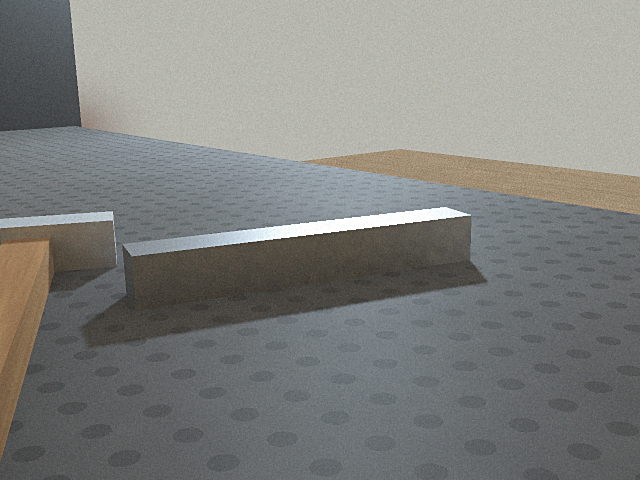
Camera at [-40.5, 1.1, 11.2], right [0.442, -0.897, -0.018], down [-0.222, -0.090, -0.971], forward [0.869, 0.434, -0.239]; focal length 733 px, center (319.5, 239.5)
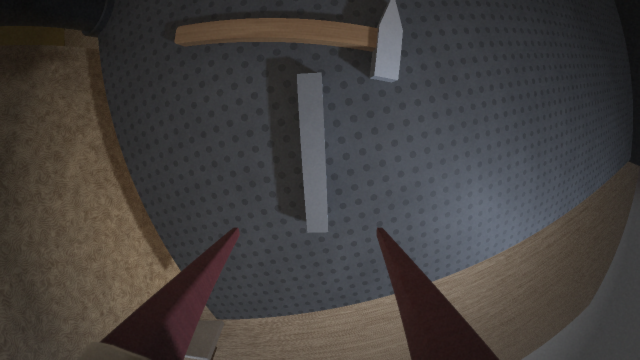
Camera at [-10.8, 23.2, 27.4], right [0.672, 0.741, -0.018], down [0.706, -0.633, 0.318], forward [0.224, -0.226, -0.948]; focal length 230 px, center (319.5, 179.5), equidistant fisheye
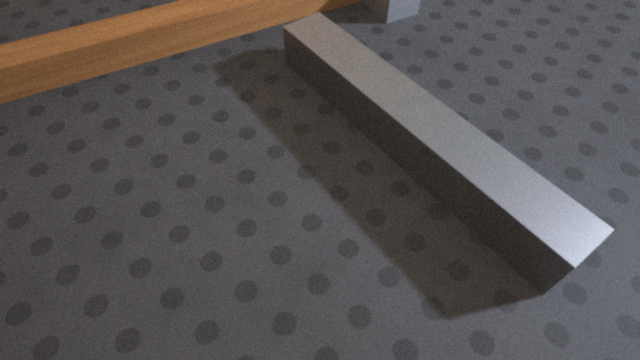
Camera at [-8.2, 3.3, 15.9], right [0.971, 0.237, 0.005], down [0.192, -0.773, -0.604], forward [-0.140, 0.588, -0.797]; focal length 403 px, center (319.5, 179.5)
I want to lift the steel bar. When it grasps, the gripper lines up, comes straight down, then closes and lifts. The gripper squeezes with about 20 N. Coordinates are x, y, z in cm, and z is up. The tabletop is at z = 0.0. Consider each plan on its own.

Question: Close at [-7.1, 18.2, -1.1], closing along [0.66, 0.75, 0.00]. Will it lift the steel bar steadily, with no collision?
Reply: No.

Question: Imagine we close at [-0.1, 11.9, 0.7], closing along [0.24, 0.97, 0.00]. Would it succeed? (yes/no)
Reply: no

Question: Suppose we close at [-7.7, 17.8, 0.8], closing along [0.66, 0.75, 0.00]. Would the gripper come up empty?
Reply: No.

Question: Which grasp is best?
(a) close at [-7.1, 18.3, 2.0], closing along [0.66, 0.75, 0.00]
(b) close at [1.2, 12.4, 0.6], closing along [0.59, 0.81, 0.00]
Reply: (a)

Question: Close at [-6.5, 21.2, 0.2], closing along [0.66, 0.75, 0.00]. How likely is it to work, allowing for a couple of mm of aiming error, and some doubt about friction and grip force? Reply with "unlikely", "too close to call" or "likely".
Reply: unlikely

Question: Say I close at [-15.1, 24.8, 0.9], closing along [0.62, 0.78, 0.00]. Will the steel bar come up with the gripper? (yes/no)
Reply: no

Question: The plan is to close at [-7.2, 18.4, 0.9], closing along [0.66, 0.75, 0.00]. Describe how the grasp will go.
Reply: It's held firmly, and lifts cleanly.

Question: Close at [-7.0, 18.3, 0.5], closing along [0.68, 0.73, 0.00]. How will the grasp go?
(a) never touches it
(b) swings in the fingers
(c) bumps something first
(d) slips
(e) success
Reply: e

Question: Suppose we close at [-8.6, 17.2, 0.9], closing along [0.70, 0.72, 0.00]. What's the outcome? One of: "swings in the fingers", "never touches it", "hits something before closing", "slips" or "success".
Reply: success

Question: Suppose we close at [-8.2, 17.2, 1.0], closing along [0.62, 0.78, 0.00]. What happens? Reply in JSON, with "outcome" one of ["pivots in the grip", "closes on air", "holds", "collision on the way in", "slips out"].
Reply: {"outcome": "holds"}
